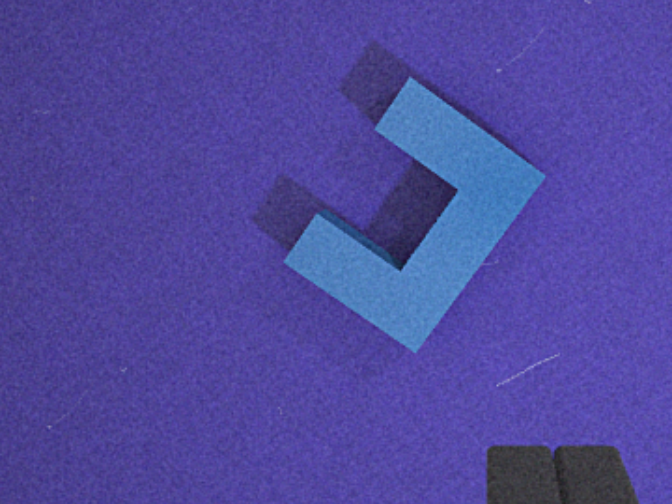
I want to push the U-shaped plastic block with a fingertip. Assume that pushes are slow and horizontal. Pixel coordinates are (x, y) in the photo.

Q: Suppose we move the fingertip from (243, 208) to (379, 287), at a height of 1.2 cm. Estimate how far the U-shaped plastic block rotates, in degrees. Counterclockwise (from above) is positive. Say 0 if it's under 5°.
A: 36
